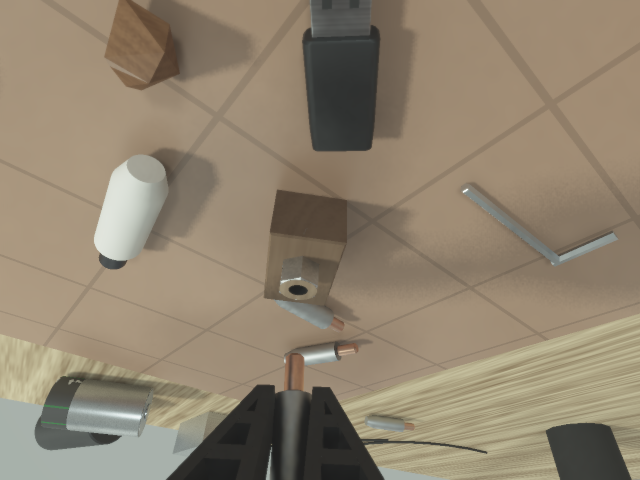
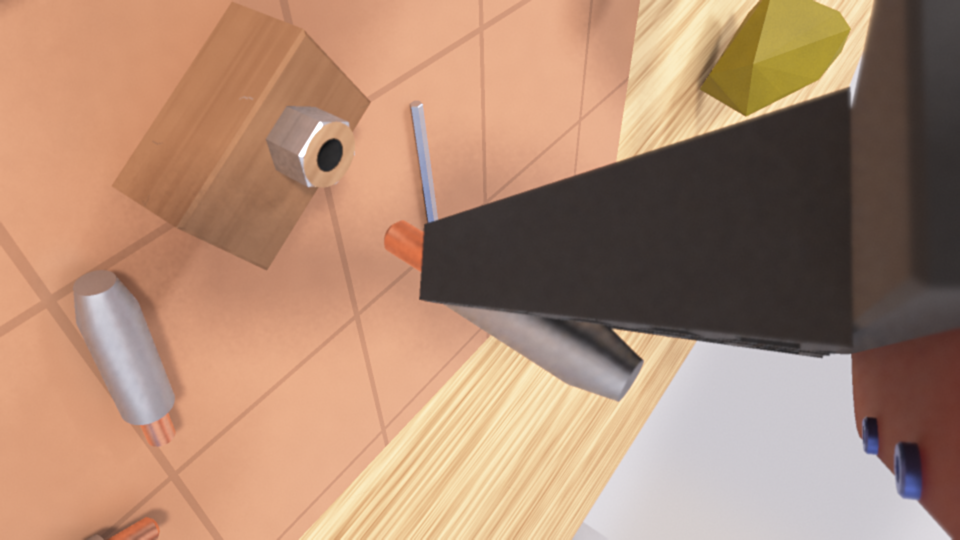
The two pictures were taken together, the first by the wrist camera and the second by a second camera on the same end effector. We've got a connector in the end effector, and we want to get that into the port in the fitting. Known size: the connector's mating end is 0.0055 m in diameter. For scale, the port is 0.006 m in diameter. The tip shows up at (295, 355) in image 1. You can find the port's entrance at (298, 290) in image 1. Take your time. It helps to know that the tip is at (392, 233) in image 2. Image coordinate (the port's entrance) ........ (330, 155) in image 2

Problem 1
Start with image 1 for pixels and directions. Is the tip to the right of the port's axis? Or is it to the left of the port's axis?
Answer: Right
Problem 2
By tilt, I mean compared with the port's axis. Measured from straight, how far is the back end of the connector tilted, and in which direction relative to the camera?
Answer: 3°, away from the camera
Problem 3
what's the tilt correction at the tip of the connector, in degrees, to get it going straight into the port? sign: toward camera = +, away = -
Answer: -3°
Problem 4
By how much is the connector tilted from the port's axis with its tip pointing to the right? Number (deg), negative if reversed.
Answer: -3
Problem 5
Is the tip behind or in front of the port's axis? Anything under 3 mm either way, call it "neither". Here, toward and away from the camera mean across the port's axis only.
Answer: Behind
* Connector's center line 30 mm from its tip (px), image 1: (290, 477)
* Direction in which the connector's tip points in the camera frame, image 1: [0.00, -0.81, 0.59]
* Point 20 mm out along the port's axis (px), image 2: (420, 199)
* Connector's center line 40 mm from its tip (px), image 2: (612, 369)
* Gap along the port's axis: 0.0178 m
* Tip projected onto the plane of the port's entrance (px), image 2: (314, 191)
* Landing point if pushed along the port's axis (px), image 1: (300, 301)
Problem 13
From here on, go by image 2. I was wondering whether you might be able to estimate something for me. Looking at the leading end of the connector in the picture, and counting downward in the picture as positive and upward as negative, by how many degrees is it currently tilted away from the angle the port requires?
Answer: -3°
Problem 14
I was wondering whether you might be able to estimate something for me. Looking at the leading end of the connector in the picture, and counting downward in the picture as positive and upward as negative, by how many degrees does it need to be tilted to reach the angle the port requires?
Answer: +3°
